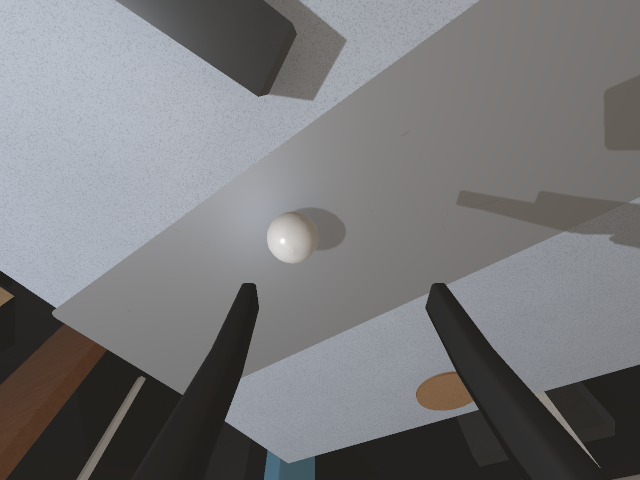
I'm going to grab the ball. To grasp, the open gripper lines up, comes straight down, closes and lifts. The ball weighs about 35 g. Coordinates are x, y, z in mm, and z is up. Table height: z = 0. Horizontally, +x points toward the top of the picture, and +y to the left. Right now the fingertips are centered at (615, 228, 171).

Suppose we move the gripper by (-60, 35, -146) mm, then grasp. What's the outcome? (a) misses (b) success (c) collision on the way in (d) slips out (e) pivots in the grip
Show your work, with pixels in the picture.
Open fingertips: (257, 238) and (322, 238)
Their height above the table: 25 mm
Way in: clear.
The fingers overlap it by 24 mm from their tips.
Width at the pads: 48 mm
Once gripped, the pads press on it head-on.
Weight: about 35 g
Center of mass: (292, 237), 1 mm horizontally from the middle of where it's gripped
The pads can hold that.
Answer: b

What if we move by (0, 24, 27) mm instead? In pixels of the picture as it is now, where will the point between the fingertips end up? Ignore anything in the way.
(261, 366)

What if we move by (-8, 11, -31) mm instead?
(313, 265)

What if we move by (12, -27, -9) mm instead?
(418, 255)

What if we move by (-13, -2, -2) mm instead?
(346, 319)

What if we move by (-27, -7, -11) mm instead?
(355, 326)

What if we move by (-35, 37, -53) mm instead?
(270, 280)

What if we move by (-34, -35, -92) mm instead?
(378, 243)
